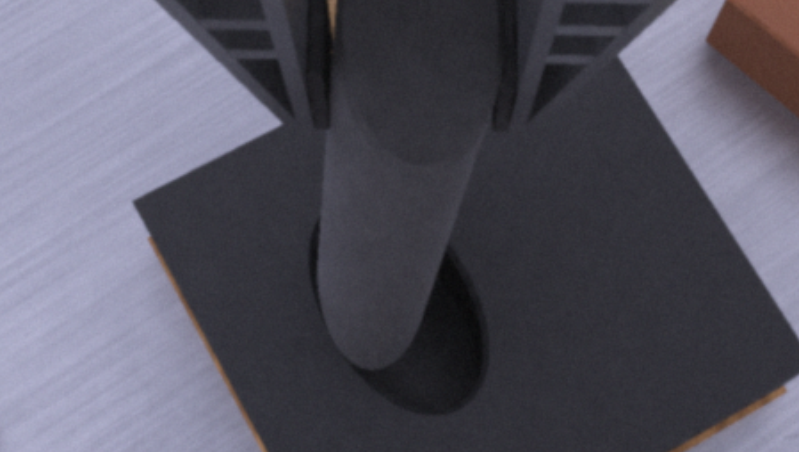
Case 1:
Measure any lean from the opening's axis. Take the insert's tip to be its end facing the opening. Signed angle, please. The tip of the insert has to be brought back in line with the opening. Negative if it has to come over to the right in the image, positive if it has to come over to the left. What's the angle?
-5°

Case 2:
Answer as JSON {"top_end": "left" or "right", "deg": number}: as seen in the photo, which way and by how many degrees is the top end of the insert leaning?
{"top_end": "right", "deg": 5}

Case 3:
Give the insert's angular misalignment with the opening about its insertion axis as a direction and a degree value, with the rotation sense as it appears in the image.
clockwise 30 deg

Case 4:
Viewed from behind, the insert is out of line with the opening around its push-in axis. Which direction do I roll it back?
Counterclockwise

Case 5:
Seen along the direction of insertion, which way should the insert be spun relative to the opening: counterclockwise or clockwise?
It should be spun counterclockwise.

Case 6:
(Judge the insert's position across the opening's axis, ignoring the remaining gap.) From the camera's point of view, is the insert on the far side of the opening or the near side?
The far side

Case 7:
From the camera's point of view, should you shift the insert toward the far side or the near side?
The near side

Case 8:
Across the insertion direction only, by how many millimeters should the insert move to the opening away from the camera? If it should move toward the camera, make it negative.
-4.9 mm

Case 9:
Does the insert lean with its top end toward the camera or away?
away

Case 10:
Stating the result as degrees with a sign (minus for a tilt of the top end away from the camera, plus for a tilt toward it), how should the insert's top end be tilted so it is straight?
+2°

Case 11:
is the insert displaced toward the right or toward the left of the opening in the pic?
toward the left
